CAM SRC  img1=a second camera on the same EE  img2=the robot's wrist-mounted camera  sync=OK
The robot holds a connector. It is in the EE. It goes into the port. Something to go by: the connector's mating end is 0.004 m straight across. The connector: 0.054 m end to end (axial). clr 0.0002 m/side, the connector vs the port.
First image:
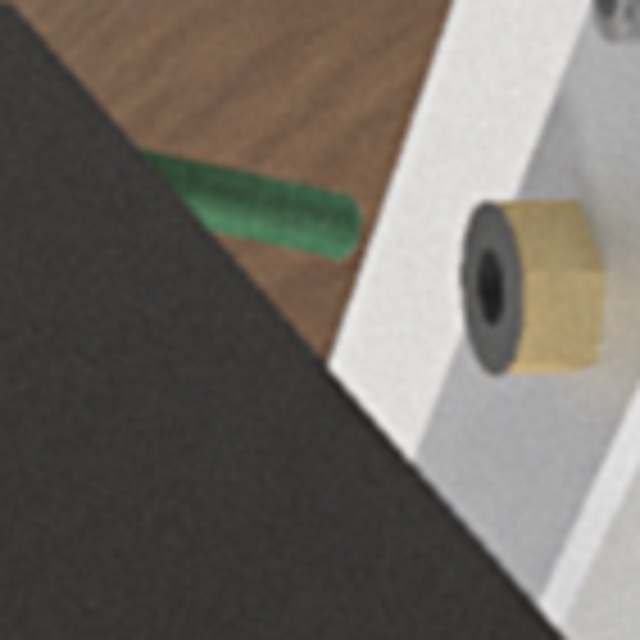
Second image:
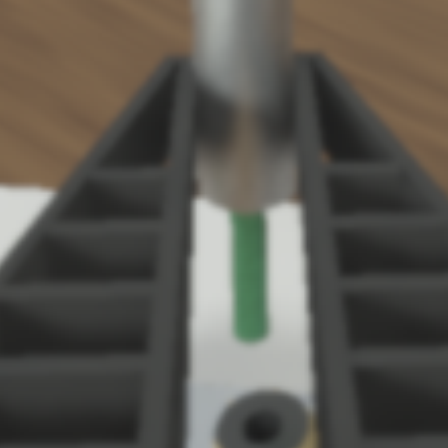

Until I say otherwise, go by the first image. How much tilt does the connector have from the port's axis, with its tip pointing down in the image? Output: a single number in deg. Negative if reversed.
11.0
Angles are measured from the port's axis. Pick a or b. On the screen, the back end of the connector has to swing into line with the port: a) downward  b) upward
a
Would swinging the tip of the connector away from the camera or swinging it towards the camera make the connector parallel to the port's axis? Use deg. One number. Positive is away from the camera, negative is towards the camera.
0.9
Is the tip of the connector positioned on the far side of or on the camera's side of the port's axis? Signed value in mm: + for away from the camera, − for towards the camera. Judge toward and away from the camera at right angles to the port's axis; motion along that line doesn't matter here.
4.9
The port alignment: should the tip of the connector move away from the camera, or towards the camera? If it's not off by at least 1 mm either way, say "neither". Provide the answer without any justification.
towards
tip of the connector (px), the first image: (354, 228)
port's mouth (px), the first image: (491, 287)
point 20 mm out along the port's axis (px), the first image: (161, 283)
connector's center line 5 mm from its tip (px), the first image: (275, 211)
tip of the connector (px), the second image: (251, 336)
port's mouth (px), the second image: (262, 427)
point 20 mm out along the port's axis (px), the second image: (227, 277)
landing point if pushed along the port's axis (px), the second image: (262, 383)
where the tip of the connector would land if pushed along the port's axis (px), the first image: (458, 230)
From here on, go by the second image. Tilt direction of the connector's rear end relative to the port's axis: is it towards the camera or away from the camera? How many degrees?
away, 5.2°
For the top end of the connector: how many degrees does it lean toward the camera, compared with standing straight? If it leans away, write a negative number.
-5.2°
